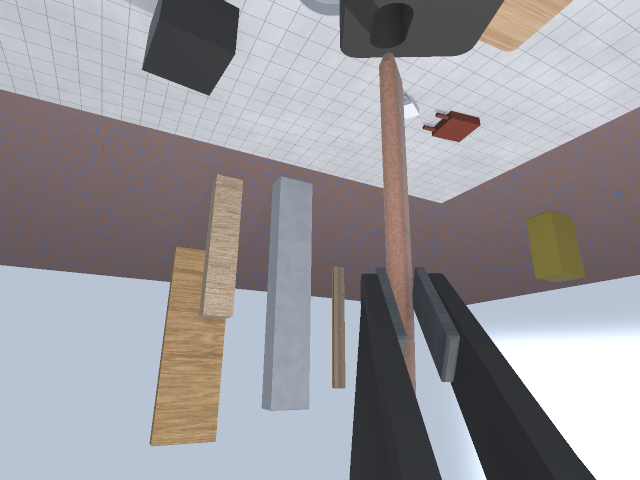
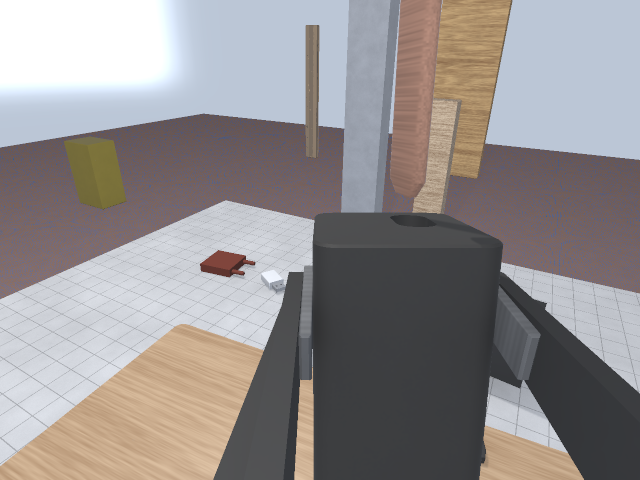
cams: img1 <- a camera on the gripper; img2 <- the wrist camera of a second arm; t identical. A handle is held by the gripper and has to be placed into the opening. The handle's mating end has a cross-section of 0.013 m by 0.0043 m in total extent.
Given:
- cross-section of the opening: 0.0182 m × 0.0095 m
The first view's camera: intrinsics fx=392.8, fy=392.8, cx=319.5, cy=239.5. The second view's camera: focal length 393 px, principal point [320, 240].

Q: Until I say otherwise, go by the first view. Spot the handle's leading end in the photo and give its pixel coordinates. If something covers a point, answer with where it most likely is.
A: [390, 62]
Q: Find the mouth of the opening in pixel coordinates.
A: [390, 27]
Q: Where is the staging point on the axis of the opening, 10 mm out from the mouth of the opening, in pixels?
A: [391, 66]
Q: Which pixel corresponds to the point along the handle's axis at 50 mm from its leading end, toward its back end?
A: [398, 249]
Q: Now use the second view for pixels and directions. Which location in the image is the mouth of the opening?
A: [412, 220]
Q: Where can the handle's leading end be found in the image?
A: [405, 194]
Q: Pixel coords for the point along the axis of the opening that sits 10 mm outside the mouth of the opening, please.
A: [414, 180]
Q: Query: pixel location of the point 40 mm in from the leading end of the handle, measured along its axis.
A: [418, 21]
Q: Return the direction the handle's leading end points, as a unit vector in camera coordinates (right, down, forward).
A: [0.00, 0.95, 0.32]
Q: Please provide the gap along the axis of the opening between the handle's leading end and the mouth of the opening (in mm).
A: 6.0 mm
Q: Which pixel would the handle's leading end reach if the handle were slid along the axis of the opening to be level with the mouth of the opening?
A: [404, 217]
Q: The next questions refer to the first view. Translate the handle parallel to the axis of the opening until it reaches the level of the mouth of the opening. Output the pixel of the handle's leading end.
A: [390, 40]
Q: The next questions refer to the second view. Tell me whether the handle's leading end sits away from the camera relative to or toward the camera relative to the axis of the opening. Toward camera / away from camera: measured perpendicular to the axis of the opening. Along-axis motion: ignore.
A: away
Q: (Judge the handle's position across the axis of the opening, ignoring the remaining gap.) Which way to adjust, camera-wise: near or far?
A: Near.
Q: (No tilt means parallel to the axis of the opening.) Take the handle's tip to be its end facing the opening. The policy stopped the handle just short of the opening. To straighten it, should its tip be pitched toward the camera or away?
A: Its tip should be pitched toward the camera.
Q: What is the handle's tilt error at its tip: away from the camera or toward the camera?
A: The tip is off by 6° away from the camera.
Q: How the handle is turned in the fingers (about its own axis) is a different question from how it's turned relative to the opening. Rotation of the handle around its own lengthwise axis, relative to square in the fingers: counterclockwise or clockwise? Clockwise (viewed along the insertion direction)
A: counterclockwise
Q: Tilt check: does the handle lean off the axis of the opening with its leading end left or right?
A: left
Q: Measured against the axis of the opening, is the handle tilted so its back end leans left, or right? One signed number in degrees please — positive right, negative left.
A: 2
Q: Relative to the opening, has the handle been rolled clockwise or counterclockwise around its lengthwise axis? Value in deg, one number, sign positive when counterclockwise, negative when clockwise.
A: 21
